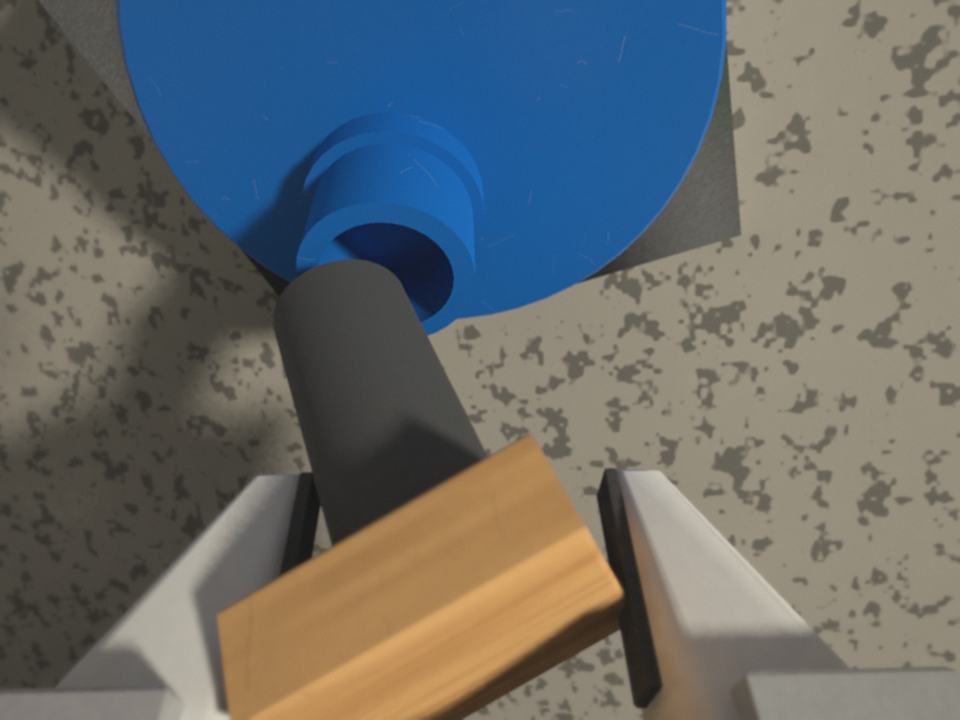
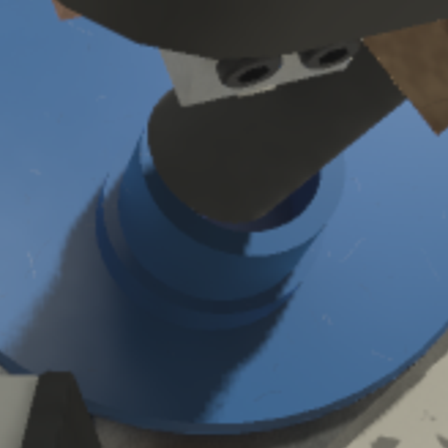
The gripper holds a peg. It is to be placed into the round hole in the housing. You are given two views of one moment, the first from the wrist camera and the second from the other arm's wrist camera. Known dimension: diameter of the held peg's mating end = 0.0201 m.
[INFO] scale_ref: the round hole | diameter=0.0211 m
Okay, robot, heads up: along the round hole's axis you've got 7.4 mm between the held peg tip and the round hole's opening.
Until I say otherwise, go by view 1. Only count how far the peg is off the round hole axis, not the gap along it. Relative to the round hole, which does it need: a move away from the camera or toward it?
toward
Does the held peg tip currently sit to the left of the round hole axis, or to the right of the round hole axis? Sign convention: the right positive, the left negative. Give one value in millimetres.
-5.9
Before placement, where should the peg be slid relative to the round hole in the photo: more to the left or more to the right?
It should be slid more to the right.
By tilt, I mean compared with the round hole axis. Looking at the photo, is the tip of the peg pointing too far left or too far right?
It's pointing too far left.
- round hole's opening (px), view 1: [386, 279]
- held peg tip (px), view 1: [342, 315]
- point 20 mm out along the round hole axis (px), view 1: [375, 373]
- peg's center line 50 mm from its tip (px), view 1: [463, 632]
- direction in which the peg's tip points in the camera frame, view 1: [-0.38, -0.68, 0.63]
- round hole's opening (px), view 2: [245, 159]
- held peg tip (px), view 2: [216, 153]
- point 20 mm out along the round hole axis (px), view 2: [283, 94]
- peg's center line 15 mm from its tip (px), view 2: [281, 97]
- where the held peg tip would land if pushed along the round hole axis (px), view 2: [204, 176]
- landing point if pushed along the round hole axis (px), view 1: [347, 283]
